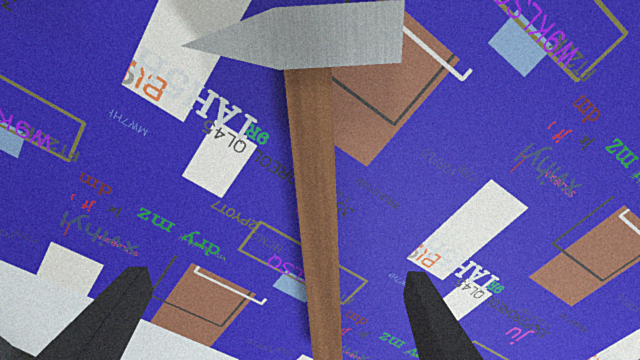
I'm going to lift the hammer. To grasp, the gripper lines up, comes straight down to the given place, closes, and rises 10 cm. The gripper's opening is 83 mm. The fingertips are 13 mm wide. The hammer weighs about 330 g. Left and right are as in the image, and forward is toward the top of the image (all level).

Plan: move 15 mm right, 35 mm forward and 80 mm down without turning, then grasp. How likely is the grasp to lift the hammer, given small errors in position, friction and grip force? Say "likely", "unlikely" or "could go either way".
likely

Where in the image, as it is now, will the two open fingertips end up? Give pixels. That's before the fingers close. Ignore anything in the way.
(236, 104) and (406, 109)

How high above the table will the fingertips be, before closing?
6 mm
